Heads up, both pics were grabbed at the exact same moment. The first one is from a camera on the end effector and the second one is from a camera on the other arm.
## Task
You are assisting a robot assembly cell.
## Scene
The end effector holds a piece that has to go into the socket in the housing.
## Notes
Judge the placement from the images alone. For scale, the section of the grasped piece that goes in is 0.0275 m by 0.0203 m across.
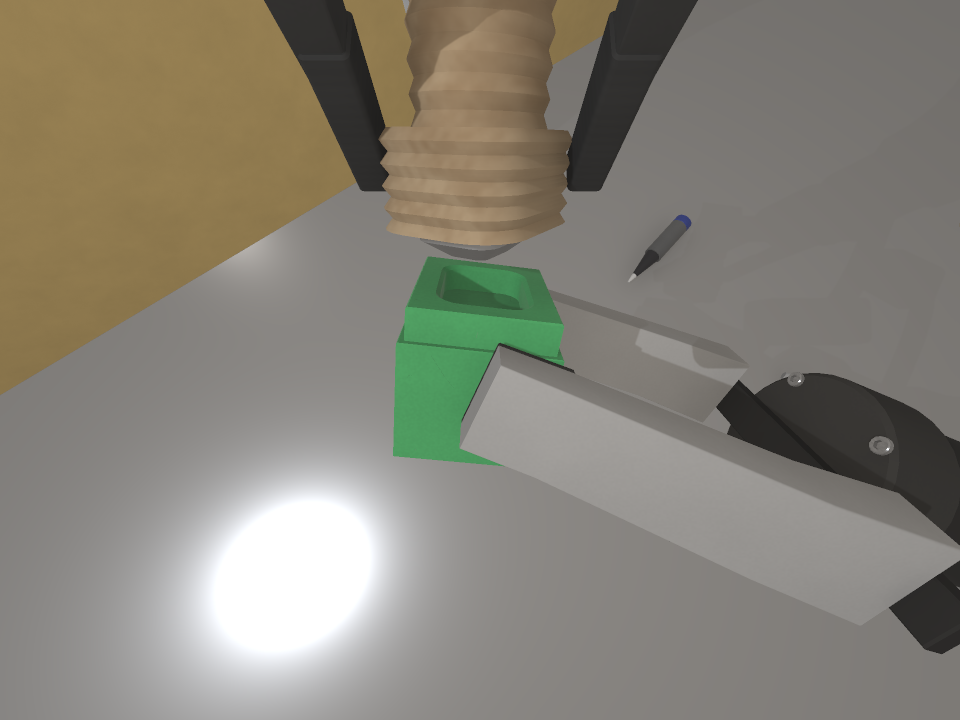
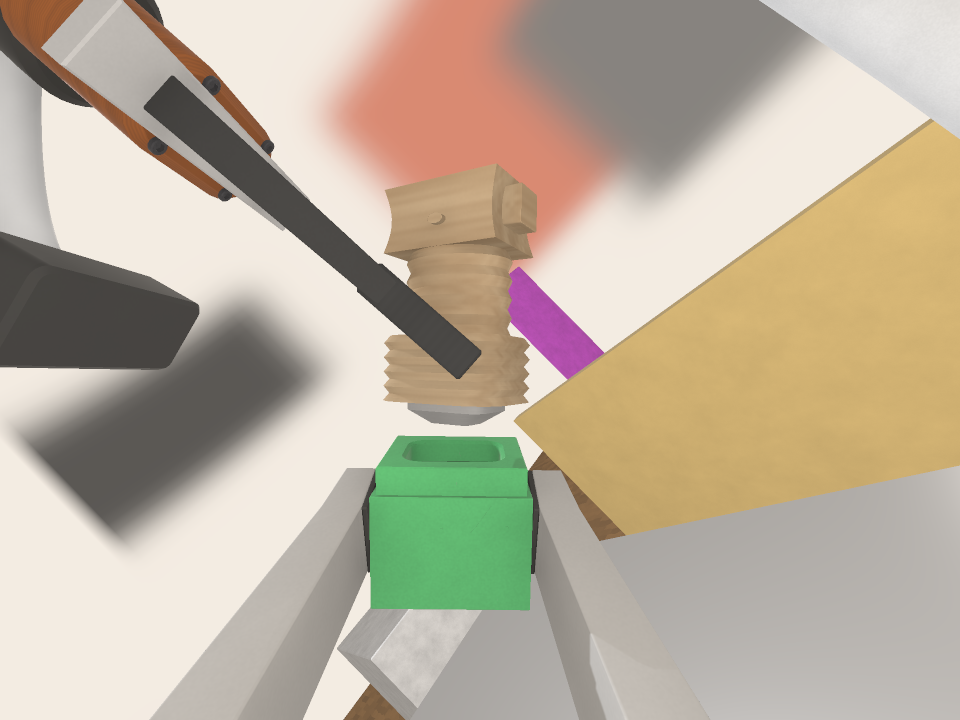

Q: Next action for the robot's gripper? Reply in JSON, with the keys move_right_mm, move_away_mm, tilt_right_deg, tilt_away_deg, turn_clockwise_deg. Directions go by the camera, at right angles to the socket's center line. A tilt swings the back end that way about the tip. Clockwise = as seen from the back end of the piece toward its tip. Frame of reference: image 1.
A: {"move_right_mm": 2.3, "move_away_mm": -0.2, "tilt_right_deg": 6, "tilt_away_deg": 0, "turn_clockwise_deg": -31}
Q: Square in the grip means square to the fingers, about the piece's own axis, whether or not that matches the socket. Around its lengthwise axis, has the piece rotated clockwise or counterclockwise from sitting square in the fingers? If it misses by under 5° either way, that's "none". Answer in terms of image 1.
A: Clockwise
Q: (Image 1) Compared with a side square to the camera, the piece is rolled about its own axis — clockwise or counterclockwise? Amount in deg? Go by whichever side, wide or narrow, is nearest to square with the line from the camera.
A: Clockwise, 30°
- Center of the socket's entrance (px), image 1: (484, 284)
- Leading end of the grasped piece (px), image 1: (479, 252)
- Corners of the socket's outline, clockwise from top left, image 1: (446, 264), (521, 273), (532, 310), (438, 299)
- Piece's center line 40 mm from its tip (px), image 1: (482, 54)
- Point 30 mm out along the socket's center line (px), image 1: (501, 156)
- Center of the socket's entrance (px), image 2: (454, 450)
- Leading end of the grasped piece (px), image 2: (456, 422)
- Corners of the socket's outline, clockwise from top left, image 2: (412, 440), (499, 441), (503, 461), (402, 460)
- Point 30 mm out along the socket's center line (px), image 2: (455, 353)
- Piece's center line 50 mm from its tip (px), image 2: (458, 263)
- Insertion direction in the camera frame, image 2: [-0.01, 0.99, 0.11]
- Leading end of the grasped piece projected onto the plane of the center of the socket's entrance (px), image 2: (455, 448)
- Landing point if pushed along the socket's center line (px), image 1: (476, 283)
